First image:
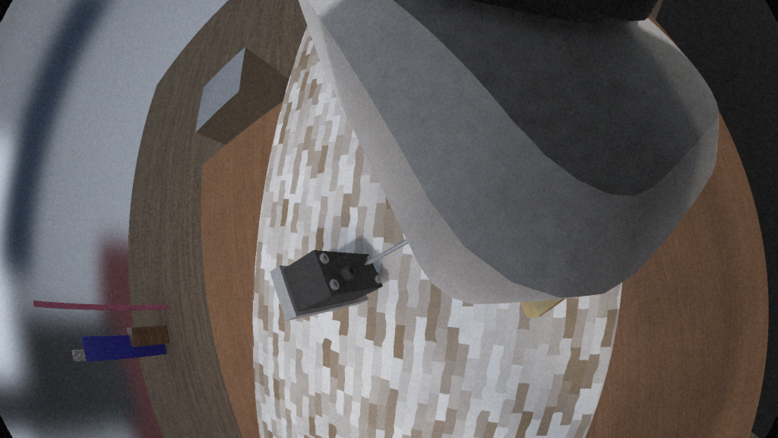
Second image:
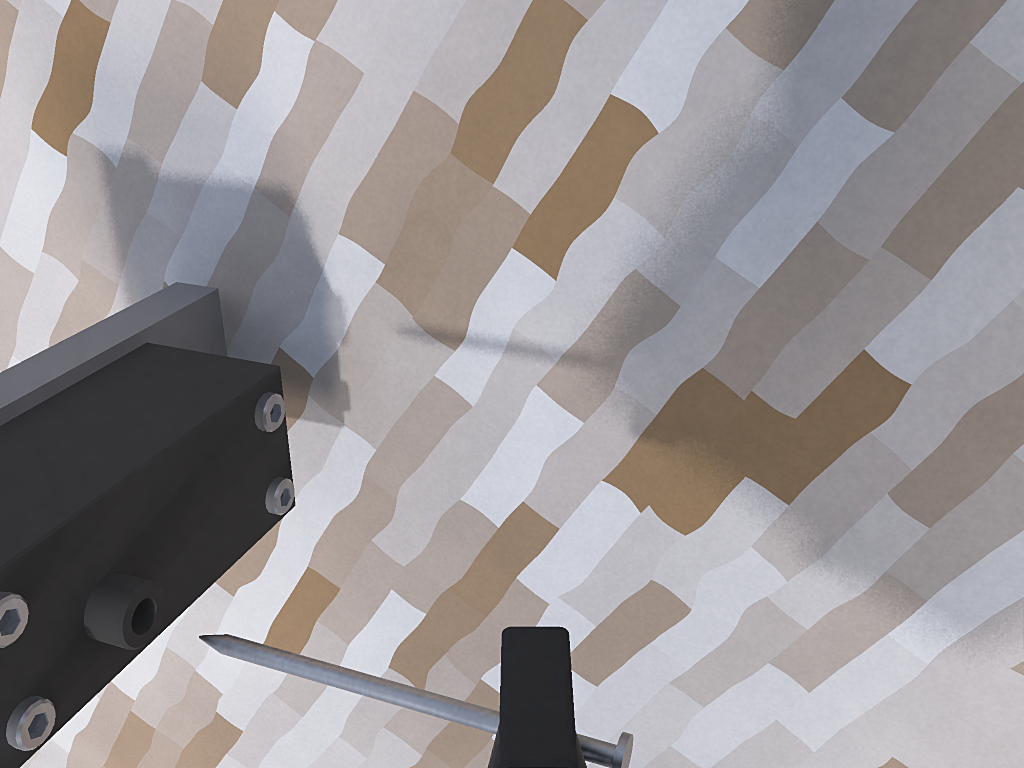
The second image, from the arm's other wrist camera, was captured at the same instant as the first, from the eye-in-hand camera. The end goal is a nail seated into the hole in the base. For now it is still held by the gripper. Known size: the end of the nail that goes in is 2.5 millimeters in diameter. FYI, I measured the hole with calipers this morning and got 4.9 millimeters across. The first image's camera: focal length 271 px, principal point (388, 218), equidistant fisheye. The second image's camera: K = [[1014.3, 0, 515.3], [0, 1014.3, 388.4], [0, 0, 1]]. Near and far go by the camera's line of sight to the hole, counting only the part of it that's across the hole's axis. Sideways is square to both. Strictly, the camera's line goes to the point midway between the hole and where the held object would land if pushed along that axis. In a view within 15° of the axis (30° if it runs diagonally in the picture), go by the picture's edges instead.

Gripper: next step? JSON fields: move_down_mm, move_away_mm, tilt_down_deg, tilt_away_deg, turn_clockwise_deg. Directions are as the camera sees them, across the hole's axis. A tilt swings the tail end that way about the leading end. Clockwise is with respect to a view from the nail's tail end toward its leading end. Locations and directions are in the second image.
{"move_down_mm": -0.6, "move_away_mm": 0.2, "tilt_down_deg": 0, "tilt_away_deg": 0, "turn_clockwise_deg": 0}
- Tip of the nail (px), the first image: (364, 264)
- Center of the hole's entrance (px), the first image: (352, 270)
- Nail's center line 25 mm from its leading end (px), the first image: (400, 244)
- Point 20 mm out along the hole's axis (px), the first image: (380, 255)
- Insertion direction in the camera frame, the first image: [-0.82, 0.49, 0.28]
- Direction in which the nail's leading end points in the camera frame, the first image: [-0.83, 0.49, 0.28]
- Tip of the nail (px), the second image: (199, 636)
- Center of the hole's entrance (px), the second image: (144, 616)
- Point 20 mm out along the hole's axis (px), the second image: (277, 653)
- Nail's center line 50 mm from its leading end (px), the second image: (576, 745)
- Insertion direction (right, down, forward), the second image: [-0.93, -0.16, 0.32]
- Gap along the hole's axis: 8.9 mm
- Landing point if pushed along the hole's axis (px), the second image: (142, 620)
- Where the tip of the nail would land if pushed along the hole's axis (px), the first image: (352, 271)
